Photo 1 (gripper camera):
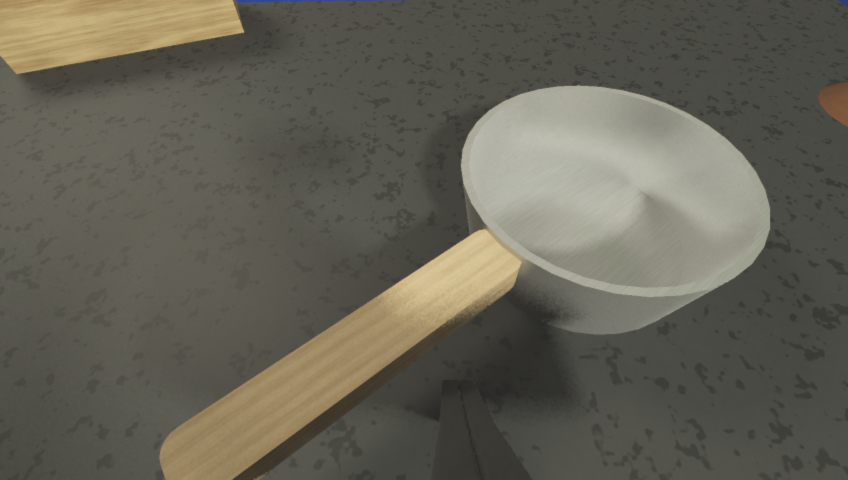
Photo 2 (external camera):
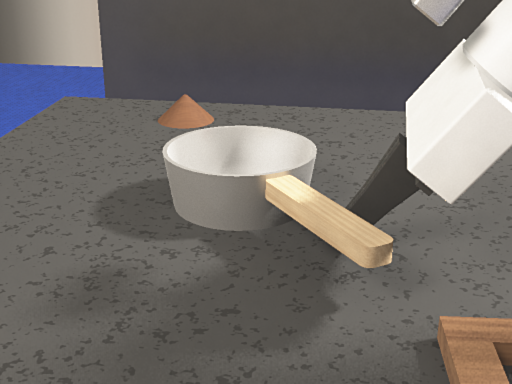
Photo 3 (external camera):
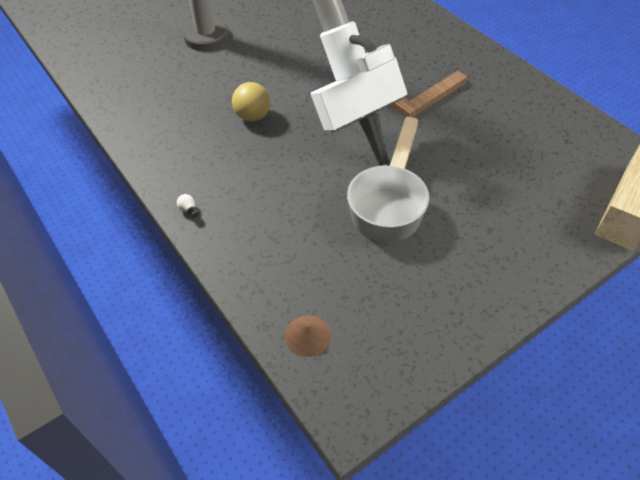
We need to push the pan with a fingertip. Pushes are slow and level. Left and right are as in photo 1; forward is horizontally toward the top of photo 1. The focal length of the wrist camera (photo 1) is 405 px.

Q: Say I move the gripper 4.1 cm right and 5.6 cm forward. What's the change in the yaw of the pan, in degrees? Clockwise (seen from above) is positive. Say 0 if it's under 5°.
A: 0
